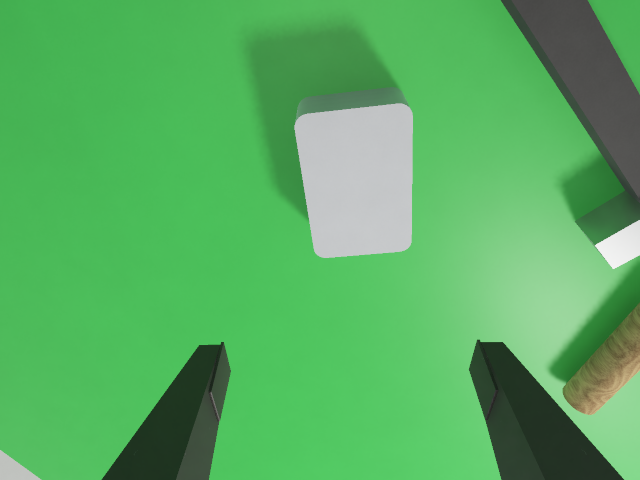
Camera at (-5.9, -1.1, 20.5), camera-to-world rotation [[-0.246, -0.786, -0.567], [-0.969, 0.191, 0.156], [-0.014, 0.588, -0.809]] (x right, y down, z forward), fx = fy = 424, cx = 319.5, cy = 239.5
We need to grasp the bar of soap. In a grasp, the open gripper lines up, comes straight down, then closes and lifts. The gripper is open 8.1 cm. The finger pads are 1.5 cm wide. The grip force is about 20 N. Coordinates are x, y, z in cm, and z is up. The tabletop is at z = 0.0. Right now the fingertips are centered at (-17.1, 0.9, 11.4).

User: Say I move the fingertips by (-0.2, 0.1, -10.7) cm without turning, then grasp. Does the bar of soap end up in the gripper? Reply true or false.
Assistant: true
